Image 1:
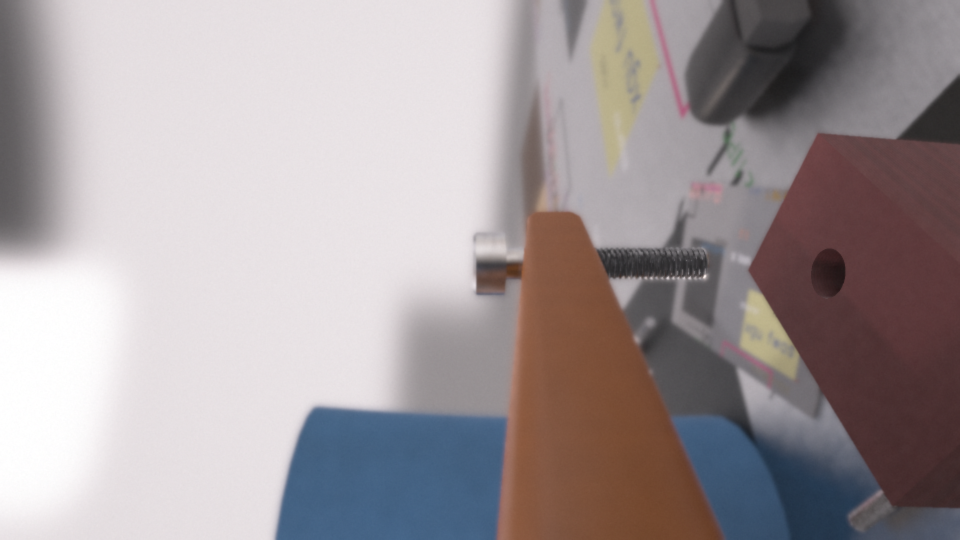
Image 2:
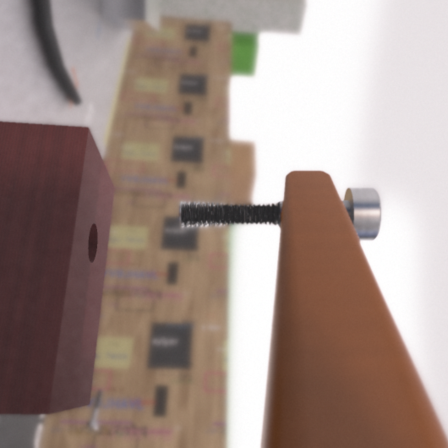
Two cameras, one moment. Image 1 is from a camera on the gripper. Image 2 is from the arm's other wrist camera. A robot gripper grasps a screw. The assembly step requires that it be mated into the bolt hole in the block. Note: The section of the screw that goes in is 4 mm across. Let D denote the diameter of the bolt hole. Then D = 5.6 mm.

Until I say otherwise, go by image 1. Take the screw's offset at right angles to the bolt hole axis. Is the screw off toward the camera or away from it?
away
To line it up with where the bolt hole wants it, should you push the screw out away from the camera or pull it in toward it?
Pull in
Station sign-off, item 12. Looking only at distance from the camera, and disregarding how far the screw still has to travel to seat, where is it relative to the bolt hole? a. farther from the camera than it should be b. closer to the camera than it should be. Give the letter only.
a
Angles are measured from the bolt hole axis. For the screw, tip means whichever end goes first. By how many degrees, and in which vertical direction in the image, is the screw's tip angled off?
4° up
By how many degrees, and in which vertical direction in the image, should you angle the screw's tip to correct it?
4° down
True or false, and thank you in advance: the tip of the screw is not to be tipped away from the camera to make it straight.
False
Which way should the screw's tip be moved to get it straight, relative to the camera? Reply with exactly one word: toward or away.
away
